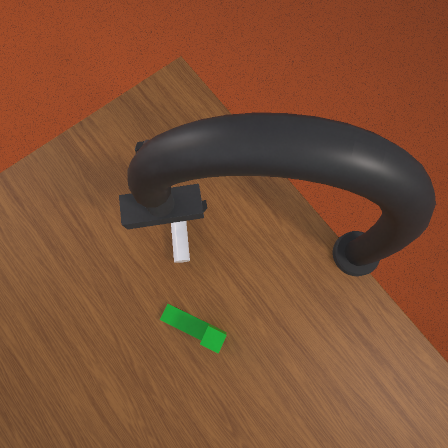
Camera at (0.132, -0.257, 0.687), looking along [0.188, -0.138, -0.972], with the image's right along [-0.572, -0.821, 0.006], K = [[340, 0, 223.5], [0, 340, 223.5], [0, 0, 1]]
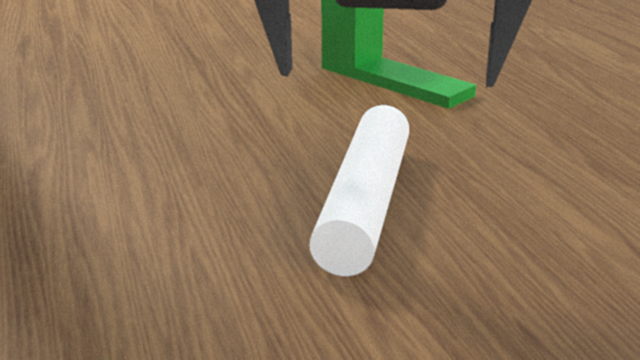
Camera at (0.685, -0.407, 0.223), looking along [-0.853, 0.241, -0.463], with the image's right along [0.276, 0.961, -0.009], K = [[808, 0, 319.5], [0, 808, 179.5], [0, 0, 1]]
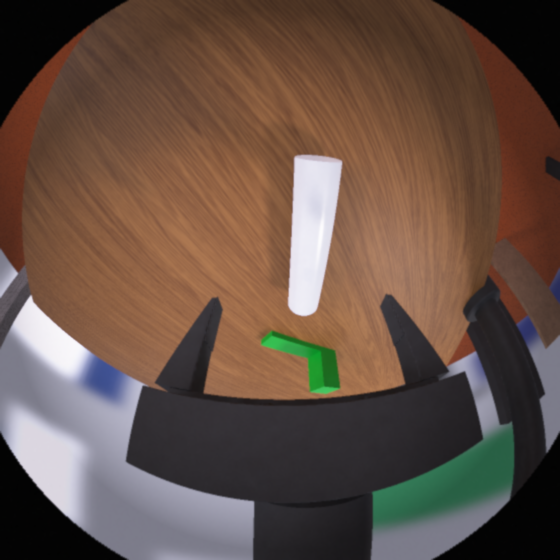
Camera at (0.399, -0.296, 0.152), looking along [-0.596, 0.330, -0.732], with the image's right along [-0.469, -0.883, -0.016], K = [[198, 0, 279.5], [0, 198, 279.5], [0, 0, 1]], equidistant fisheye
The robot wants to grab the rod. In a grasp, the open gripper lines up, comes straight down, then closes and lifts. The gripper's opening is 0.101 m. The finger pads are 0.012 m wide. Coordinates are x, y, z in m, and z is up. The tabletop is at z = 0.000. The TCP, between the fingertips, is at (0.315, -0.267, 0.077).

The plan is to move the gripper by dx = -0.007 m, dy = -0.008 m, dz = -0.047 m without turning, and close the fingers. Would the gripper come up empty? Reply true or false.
true
